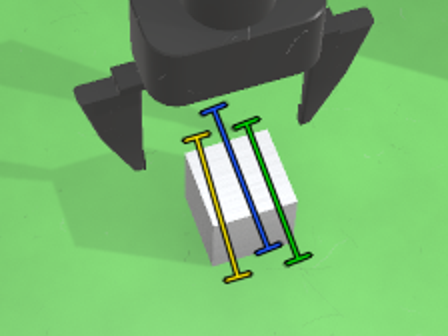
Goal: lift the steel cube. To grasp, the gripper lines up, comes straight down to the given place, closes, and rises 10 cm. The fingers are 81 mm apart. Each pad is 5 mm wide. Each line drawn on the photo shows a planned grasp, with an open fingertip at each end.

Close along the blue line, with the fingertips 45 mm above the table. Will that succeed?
No.
